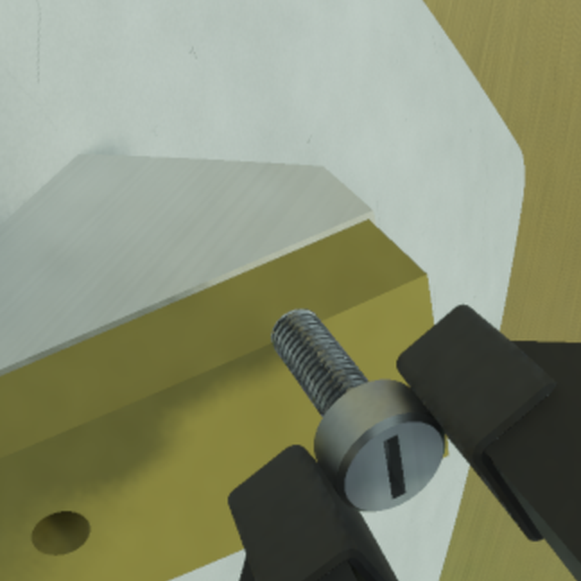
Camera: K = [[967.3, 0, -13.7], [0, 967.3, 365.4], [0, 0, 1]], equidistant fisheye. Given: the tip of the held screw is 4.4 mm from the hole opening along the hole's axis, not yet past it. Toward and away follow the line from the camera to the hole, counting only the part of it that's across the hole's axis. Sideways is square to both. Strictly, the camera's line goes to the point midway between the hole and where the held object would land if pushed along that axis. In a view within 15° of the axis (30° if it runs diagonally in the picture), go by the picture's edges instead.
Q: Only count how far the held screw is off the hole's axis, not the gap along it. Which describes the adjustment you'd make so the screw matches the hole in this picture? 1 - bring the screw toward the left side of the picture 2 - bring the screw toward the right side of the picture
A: 1

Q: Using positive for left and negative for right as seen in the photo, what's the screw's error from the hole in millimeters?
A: -34.6 mm

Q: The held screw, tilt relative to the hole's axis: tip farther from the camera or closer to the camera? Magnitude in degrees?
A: 0°

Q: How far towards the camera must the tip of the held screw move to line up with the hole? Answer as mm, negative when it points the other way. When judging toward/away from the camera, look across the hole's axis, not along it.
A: -16.3

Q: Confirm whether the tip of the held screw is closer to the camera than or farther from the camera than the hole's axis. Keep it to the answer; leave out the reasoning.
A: Closer
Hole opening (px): [61, 533]
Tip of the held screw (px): [294, 331]
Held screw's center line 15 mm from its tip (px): [353, 410]
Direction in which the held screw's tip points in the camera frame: [-0.14, -0.54, 0.83]
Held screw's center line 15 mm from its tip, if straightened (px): [353, 410]
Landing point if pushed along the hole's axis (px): [279, 311]
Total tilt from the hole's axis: 0°
